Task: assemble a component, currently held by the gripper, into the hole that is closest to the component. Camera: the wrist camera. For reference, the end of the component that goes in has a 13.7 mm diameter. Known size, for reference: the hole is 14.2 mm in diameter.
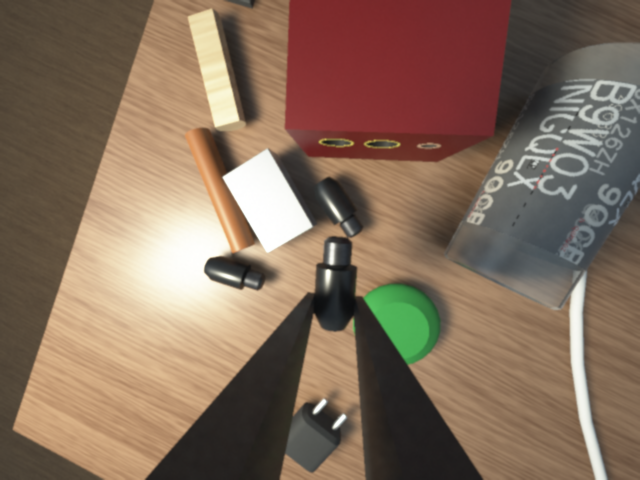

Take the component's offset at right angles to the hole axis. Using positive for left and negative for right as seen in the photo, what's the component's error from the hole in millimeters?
-3.8 mm
